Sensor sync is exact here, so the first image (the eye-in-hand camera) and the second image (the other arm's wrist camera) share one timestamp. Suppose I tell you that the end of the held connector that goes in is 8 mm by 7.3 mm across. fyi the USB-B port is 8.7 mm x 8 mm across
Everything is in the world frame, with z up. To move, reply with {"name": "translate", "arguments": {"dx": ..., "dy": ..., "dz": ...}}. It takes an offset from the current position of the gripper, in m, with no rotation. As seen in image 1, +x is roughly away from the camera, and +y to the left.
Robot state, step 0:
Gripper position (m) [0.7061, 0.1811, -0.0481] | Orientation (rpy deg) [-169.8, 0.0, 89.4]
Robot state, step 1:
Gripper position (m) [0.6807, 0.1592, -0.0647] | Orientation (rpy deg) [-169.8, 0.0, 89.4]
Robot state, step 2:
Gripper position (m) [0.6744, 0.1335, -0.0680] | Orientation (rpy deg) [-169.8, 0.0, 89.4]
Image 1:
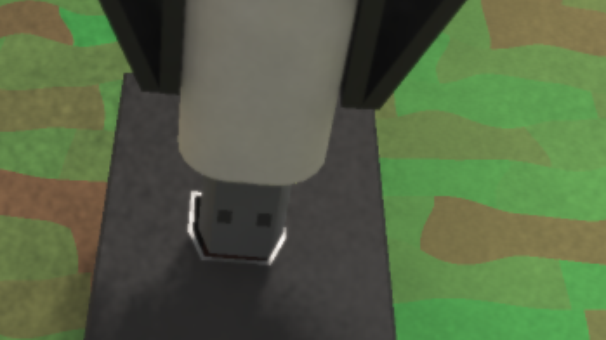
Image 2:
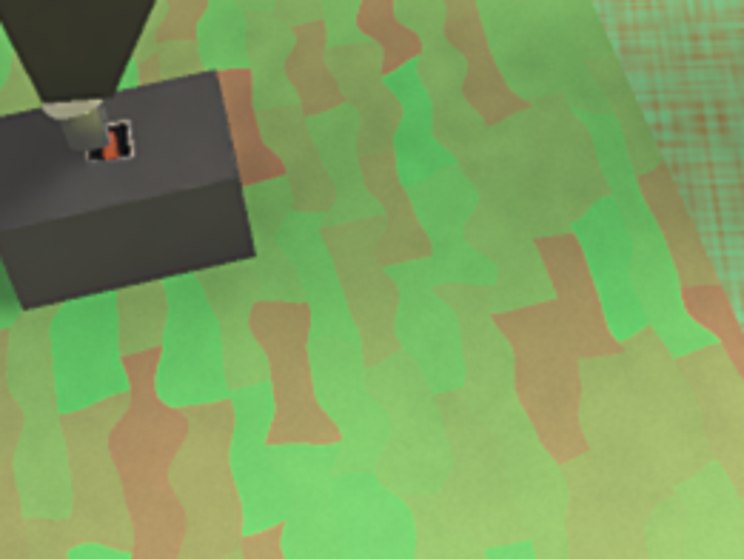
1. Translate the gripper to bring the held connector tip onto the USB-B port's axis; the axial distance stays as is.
{"name": "translate", "arguments": {"dx": 0.0029, "dy": 0.0002, "dz": 0.0000}}
